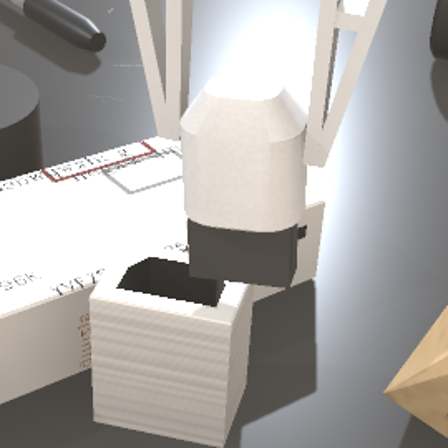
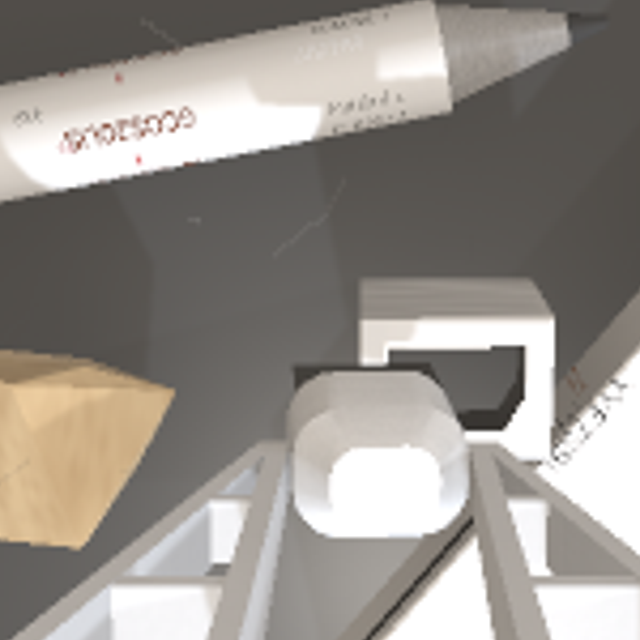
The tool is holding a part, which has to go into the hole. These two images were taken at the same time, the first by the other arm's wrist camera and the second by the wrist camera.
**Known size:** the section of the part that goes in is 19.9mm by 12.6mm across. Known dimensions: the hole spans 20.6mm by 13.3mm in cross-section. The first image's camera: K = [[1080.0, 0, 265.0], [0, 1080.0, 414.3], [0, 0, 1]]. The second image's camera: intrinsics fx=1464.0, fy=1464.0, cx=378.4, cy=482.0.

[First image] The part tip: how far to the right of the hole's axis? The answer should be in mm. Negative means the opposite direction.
14

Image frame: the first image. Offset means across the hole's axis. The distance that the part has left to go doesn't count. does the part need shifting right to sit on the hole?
no

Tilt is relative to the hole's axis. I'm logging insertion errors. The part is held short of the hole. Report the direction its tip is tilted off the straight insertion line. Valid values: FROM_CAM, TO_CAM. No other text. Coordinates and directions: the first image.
TO_CAM

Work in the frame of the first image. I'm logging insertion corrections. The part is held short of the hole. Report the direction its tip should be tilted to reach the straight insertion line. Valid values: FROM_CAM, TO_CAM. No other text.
FROM_CAM

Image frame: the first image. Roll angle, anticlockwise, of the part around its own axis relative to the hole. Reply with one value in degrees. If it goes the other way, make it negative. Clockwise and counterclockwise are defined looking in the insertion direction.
0

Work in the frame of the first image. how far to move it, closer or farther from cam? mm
farther, 2 mm

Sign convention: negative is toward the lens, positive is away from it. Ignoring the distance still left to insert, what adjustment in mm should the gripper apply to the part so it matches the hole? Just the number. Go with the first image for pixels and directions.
2

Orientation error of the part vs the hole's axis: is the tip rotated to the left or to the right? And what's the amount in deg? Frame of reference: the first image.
Right, 4°
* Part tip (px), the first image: (246, 266)
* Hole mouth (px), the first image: (174, 279)
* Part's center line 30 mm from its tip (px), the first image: (244, 124)
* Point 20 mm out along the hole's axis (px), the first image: (177, 192)
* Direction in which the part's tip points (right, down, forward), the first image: [0.00, 0.77, 0.64]
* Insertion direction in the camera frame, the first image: [-0.08, 0.75, 0.66]
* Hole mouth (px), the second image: (457, 390)
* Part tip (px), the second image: (361, 405)
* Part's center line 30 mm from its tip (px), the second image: (380, 470)
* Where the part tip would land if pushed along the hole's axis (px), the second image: (361, 395)
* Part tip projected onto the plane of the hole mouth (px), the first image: (244, 290)
